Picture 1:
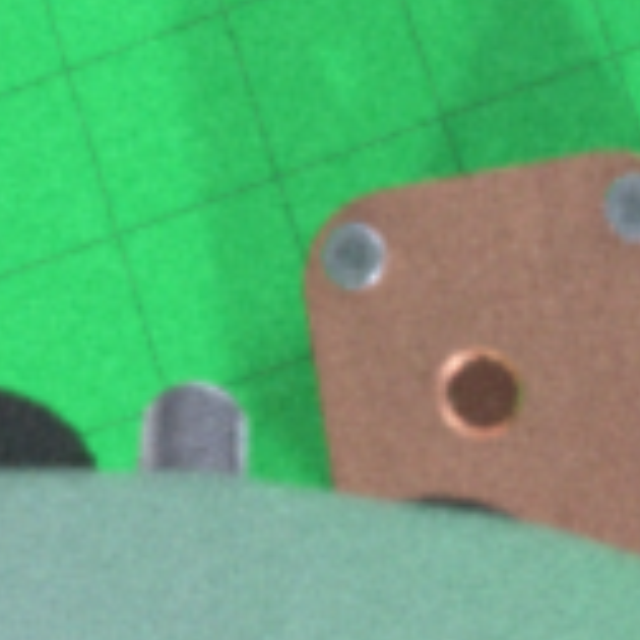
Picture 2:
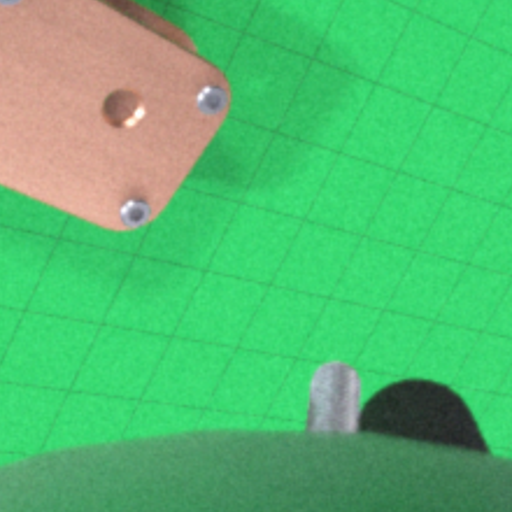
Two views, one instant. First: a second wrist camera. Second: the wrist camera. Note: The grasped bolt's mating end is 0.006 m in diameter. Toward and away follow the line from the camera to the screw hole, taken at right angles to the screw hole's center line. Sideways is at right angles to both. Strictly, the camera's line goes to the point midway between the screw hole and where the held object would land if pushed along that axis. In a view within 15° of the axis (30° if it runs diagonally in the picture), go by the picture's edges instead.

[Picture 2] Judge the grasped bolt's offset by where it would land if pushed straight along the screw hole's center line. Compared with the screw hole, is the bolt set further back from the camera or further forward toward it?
Further back
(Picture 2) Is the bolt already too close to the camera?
No
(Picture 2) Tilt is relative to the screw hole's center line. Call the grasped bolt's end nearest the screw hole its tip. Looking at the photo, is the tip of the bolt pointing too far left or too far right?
It's pointing too far right.
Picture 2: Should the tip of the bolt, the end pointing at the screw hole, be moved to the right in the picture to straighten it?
No
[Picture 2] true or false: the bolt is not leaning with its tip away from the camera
false
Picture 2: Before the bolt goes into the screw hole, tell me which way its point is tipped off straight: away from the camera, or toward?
Away
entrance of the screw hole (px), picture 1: (480, 393)
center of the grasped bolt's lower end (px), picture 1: (194, 426)
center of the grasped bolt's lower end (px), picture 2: (336, 382)
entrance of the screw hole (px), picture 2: (122, 107)
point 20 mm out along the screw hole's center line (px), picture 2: (161, 159)
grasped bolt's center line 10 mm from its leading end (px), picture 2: (332, 426)
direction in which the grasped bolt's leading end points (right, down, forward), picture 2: [0.03, -0.34, 0.94]
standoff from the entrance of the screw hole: 79.6 mm
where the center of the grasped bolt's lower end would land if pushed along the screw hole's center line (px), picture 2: (128, 108)
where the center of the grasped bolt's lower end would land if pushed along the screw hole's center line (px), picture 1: (474, 382)
